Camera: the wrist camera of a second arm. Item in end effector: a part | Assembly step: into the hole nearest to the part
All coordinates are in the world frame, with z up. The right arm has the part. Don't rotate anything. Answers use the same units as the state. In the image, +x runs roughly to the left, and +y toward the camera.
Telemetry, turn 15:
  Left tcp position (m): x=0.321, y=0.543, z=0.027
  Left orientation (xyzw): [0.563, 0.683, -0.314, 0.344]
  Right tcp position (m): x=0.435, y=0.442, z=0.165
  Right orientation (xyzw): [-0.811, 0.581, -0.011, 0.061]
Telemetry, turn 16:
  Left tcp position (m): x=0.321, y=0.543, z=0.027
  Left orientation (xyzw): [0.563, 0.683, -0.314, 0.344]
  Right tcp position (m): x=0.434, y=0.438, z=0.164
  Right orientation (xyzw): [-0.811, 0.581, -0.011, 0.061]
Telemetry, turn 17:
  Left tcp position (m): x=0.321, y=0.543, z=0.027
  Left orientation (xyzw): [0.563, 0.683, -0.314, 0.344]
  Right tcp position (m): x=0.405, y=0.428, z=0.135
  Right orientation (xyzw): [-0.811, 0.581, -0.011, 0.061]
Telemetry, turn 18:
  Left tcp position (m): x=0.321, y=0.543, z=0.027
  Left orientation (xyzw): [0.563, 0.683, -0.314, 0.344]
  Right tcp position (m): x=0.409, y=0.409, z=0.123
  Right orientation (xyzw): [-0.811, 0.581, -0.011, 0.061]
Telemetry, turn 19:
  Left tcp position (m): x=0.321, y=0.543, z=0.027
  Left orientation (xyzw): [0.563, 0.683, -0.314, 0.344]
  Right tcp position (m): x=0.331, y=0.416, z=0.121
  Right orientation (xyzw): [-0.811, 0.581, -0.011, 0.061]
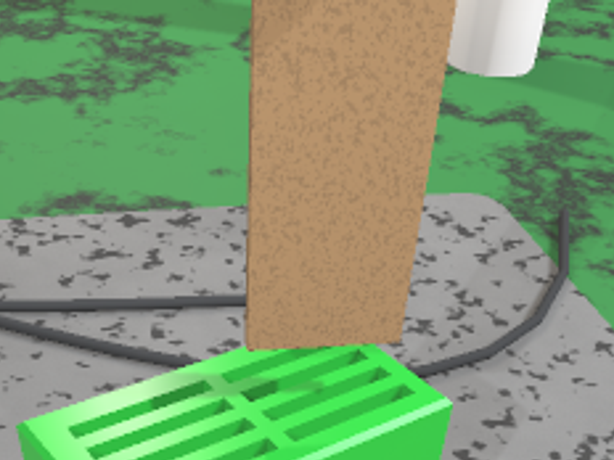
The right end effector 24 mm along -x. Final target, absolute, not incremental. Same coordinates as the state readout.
x=0.307, y=0.416, z=0.121
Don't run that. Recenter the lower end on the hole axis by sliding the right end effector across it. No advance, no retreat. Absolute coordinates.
x=0.329, y=0.415, z=0.121
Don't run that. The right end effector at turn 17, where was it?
x=0.405, y=0.428, z=0.135
